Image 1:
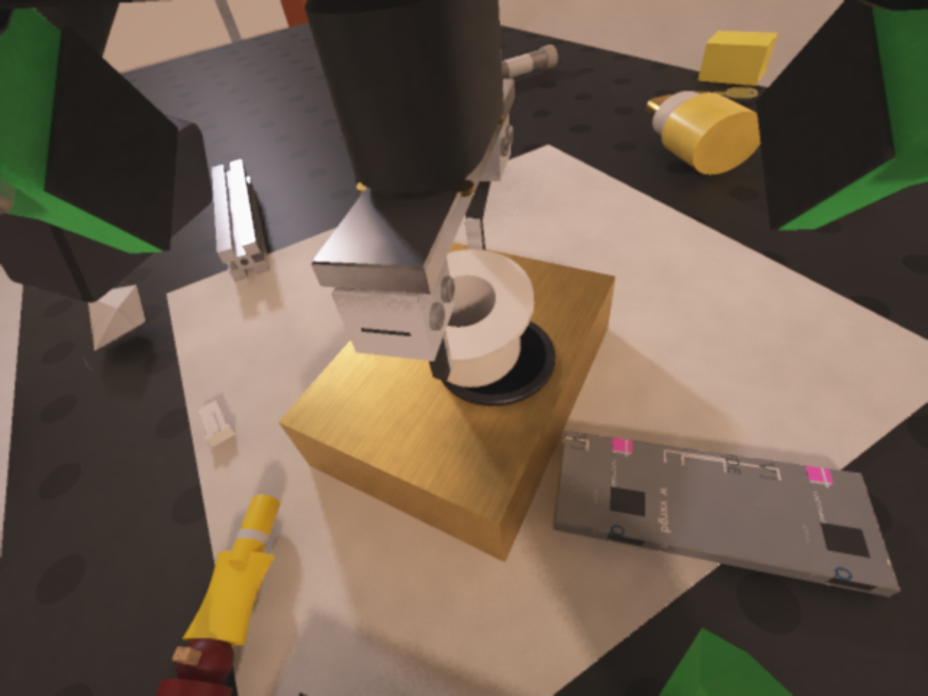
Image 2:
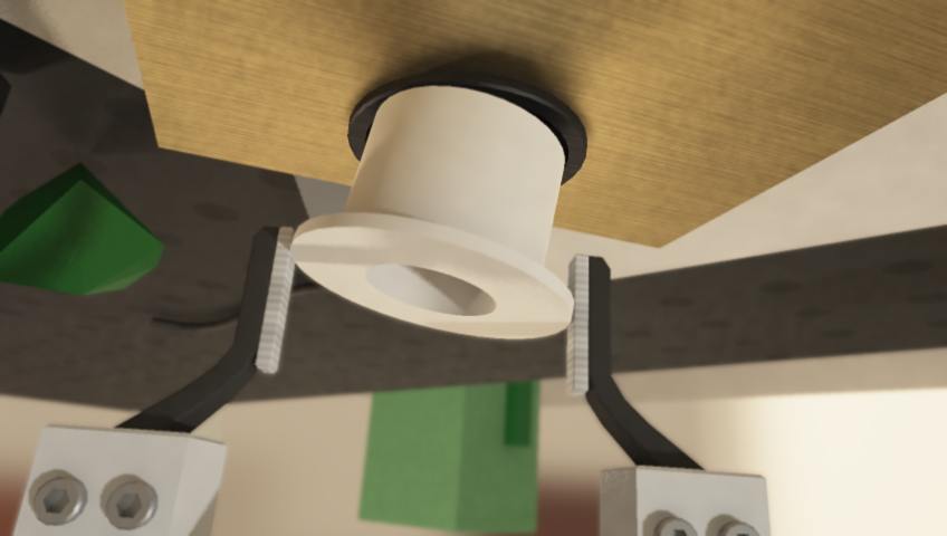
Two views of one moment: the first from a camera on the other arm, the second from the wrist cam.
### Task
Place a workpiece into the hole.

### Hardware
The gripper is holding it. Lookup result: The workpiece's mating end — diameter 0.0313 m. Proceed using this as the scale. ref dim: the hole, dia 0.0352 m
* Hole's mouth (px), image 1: [494, 354]
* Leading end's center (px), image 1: [474, 346]
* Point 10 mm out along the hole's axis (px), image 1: [492, 333]
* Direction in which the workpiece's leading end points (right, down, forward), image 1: [0.16, 0.55, 0.82]
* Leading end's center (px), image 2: [468, 148]
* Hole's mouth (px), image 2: [466, 154]
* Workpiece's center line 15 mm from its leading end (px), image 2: [446, 230]
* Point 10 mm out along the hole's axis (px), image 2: [462, 206]
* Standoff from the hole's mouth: 3 mm
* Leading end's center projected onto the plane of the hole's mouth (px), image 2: [469, 133]
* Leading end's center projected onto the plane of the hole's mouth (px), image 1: [475, 352]
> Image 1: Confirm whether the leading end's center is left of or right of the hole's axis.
Left
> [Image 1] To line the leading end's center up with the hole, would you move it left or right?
Right
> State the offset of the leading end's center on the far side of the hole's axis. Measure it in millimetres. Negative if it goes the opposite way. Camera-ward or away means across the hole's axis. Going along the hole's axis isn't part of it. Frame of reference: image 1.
2
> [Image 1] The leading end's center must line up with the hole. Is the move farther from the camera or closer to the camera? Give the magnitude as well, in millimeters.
2 mm closer
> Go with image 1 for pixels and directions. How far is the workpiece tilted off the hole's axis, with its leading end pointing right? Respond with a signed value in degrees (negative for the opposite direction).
3
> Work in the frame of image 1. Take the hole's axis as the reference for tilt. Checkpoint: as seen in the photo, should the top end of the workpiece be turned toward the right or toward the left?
right
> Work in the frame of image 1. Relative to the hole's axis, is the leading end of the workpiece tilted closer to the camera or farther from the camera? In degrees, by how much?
9 deg farther
